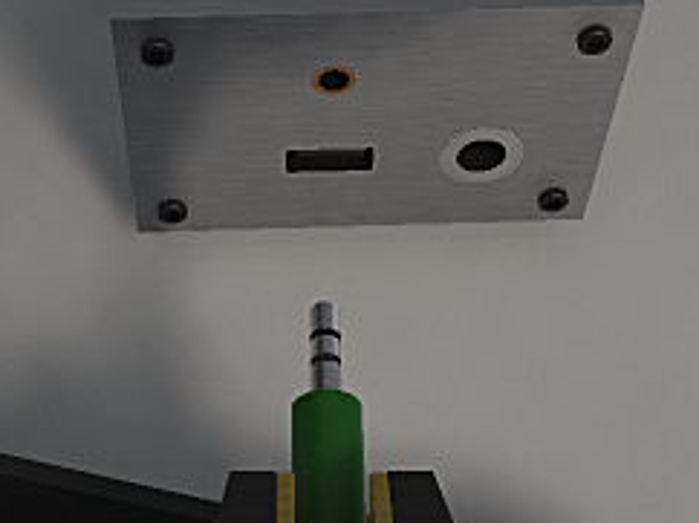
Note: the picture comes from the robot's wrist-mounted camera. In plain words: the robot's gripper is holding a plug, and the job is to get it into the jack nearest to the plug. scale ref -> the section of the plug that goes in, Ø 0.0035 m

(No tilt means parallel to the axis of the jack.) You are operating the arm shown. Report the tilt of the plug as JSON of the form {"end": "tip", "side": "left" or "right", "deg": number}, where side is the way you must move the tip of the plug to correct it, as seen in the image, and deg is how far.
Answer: {"end": "tip", "side": "left", "deg": 2.0}
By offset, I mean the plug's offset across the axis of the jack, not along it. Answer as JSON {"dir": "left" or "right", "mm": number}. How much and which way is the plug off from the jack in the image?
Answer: {"dir": "left", "mm": 3.2}
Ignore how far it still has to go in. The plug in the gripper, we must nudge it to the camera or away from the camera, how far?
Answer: Away from the camera, 3.2 mm.
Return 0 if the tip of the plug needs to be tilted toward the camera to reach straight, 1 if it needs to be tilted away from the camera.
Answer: 0
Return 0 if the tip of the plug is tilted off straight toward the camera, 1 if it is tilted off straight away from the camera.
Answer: 1
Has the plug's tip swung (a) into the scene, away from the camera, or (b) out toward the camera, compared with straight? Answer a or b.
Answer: a
